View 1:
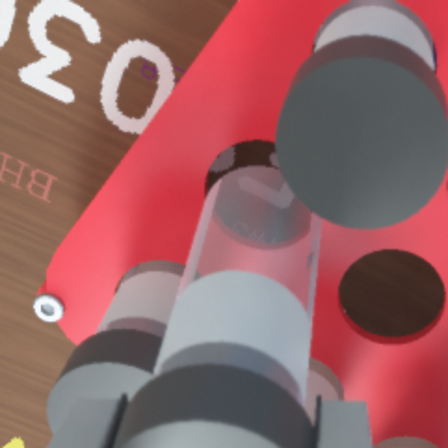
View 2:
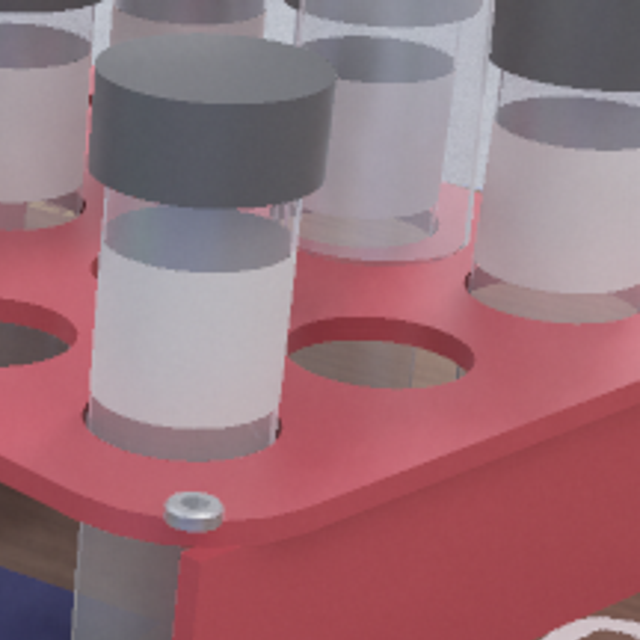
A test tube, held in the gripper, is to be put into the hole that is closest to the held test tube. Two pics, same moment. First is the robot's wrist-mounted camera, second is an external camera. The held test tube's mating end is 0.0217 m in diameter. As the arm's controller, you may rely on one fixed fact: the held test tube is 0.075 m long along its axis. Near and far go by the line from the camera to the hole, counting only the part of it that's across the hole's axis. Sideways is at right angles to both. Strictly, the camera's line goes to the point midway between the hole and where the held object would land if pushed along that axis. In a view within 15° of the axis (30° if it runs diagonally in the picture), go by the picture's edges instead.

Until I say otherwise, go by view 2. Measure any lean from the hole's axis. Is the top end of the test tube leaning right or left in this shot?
Left.
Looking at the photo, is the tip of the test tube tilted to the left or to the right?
To the right.
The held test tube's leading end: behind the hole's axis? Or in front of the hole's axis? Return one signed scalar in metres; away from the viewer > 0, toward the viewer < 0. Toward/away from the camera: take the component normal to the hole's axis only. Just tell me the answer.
-0.0021
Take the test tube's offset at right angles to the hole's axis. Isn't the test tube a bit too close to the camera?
Yes
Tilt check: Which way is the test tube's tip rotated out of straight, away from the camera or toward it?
The tip is rotated 3.2° toward the camera.
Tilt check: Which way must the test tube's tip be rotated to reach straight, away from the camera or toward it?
The tip must be rotated 3.2° away from the camera.
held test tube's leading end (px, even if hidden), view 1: [263, 218]
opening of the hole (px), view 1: [262, 196]
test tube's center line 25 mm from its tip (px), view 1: [249, 290]
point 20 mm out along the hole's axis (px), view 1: [248, 241]
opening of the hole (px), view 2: [378, 351]
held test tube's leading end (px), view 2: [375, 242]
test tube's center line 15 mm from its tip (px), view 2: [386, 117]
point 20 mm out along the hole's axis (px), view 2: [399, 195]
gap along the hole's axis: 0.0146 m
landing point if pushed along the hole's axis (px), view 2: [360, 356]
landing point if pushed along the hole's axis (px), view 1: [272, 187]
